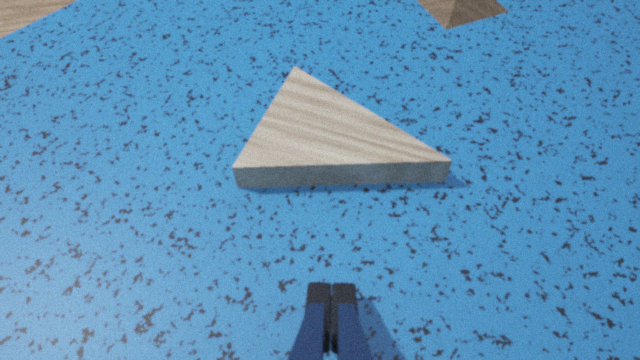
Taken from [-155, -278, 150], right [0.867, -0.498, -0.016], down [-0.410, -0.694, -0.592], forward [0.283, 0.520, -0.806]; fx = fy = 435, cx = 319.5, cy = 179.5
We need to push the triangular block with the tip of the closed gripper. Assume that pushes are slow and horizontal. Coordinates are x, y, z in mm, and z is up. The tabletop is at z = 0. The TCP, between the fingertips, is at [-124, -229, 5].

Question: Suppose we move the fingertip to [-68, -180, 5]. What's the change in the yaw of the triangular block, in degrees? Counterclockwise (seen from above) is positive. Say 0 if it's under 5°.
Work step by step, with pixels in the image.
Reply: The push goes from [331, 291] to [385, 139].
In the image, it goes mostly up.
The center of mass is at [324, 138].
The push's line passes right of the center of mass.
Pushing up, right of the center of mass, turns it counterclockwise.
Answer: 32
